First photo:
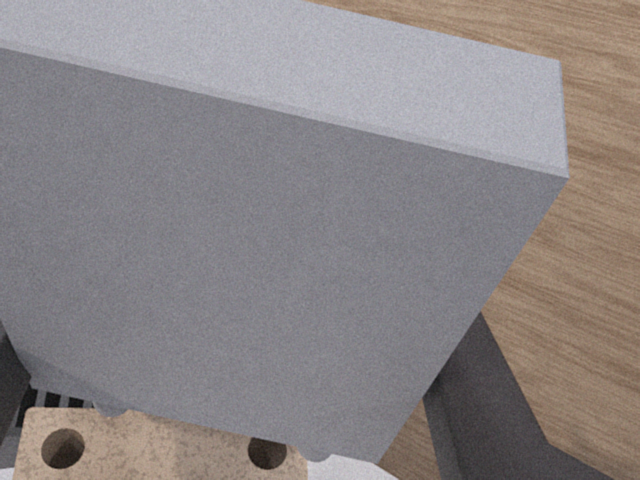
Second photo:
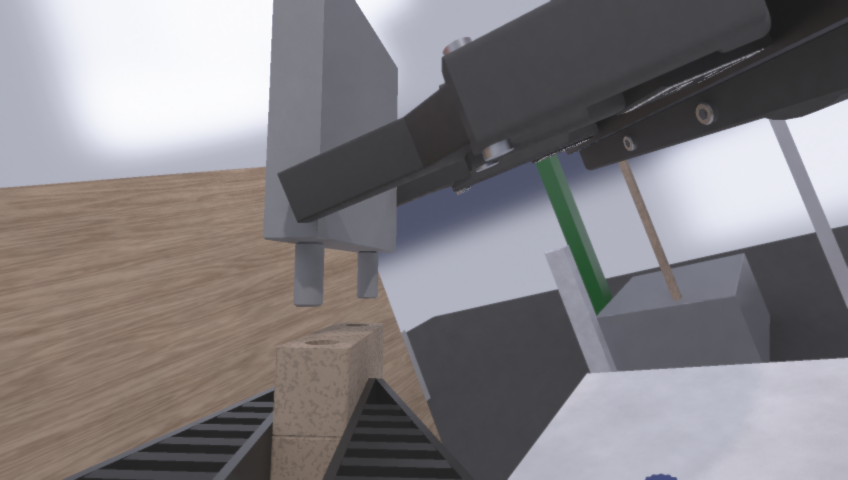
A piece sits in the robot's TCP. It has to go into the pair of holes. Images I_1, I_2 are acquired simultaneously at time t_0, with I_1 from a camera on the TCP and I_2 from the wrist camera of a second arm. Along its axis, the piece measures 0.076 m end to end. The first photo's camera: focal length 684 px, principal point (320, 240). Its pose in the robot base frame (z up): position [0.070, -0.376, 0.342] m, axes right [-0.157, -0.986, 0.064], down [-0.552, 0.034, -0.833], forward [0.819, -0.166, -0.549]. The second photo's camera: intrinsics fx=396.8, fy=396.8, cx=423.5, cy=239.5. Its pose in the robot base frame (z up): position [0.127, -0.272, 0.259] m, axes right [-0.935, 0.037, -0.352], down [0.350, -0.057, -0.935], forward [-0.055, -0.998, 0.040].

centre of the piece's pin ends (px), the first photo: (214, 422)
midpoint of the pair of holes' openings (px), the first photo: (167, 449)
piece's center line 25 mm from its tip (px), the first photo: (219, 352)
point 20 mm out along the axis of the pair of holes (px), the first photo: (166, 402)
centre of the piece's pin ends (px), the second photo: (342, 301)
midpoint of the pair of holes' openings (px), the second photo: (342, 332)
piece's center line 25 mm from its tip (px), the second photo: (344, 206)
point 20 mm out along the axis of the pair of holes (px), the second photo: (345, 249)
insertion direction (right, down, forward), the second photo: [-0.01, 0.99, -0.11]
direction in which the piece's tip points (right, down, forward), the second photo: [0.00, 1.00, -0.09]
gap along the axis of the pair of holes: 6.9 mm
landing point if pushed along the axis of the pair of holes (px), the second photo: (341, 328)
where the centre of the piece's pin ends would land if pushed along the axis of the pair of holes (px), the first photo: (212, 437)

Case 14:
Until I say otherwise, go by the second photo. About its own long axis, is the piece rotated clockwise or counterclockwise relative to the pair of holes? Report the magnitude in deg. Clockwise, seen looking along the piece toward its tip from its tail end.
12 deg clockwise

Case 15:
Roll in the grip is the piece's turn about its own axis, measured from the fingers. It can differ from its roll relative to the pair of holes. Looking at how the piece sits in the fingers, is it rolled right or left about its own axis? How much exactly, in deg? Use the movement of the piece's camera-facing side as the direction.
12 deg left

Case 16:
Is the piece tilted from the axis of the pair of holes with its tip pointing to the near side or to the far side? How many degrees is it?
1 deg to the far side

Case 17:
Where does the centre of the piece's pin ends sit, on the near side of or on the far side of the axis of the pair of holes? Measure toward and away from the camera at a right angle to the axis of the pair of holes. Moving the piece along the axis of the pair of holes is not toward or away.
far side
